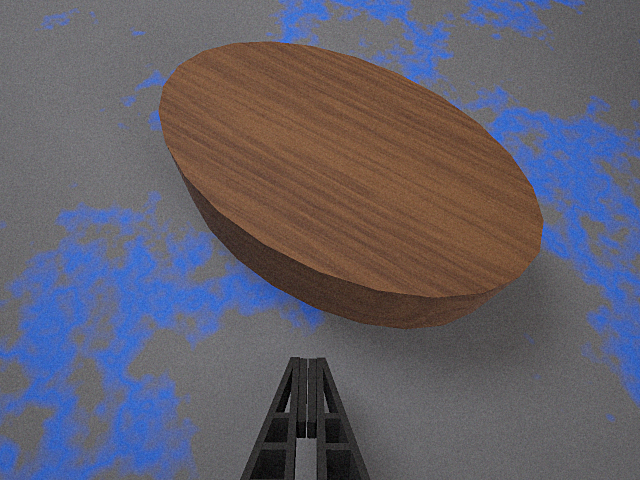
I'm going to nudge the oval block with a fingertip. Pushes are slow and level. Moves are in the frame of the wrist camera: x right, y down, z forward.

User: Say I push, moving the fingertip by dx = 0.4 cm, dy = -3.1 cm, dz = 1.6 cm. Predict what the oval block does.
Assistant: It slides along with almost no turn.
